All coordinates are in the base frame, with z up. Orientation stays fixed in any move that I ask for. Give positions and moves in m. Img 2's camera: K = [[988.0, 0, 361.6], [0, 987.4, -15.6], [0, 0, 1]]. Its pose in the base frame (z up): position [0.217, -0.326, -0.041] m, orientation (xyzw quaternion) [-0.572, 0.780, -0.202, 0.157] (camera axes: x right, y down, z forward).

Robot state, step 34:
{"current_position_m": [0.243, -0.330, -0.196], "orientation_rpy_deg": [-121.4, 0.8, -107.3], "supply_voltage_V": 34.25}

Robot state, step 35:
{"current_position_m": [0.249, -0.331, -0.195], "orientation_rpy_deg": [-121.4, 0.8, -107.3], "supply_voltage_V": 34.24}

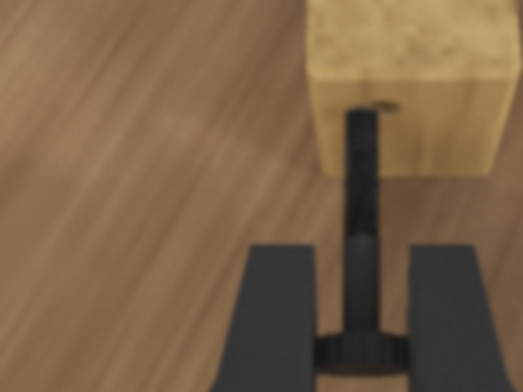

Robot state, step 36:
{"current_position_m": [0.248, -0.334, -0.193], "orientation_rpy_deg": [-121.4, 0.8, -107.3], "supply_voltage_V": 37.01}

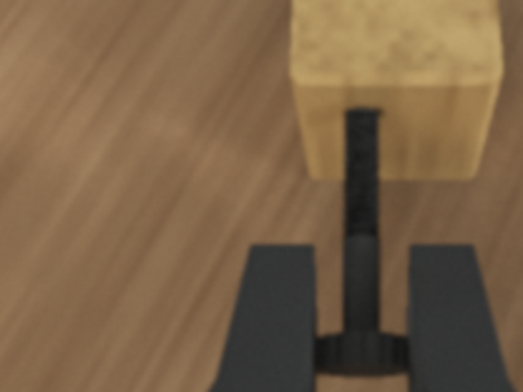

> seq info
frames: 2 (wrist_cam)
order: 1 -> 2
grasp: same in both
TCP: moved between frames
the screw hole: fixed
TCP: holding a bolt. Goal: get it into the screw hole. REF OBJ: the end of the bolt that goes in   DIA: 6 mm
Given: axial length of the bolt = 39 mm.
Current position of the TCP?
[0.248, -0.334, -0.193]

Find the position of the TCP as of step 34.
[0.243, -0.330, -0.196]
